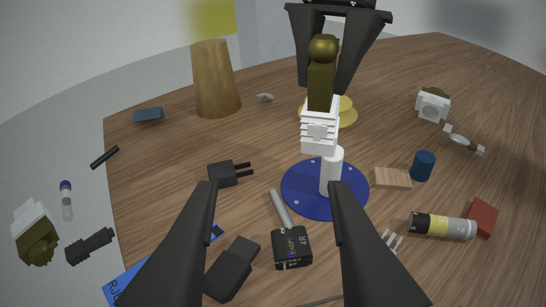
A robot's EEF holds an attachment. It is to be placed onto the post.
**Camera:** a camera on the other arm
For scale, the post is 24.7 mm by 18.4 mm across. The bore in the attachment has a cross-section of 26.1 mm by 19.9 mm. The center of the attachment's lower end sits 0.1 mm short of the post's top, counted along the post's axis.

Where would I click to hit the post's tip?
[333, 150]
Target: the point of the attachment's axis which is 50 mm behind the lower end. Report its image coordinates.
[322, 91]
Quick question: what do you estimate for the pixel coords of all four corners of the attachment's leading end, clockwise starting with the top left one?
[307, 131], [338, 134], [334, 157], [300, 153]
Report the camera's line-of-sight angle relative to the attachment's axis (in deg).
55°
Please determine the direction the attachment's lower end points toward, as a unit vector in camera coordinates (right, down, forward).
[0.06, 0.79, 0.61]
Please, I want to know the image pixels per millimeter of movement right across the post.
1.2
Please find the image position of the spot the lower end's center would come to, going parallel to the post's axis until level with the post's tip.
[320, 143]
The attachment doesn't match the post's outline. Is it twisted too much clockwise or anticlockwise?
anticlockwise
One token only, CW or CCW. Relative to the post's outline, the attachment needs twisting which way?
CW
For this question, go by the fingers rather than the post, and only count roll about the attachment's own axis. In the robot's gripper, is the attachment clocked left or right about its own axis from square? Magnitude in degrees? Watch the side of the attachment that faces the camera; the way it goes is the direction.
right, 18°
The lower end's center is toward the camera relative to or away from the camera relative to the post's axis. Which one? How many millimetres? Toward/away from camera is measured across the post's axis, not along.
away, 8.9 mm
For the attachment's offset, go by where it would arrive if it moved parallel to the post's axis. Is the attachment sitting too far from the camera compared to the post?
Yes
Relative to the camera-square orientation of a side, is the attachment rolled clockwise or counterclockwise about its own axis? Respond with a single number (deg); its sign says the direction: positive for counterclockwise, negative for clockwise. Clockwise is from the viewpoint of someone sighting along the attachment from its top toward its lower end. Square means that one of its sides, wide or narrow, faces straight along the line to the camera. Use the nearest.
-6
